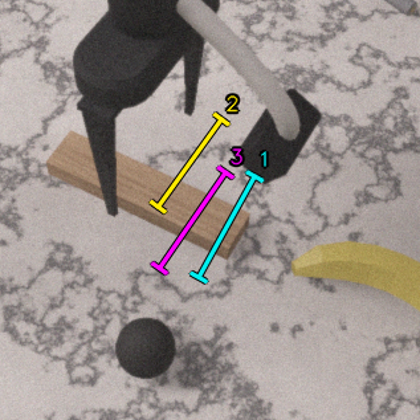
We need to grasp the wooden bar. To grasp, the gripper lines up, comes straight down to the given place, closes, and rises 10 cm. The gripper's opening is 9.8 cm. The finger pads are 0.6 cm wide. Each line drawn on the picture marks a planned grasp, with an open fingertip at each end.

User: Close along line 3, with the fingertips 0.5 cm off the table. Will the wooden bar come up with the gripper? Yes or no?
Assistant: Yes
